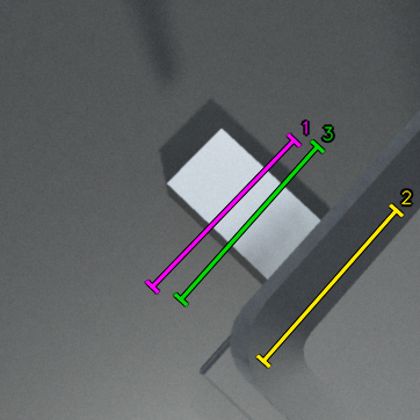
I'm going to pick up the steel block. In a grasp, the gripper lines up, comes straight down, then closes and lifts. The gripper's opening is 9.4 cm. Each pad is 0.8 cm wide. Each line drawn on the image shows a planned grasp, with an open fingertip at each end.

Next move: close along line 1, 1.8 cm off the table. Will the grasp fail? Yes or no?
No
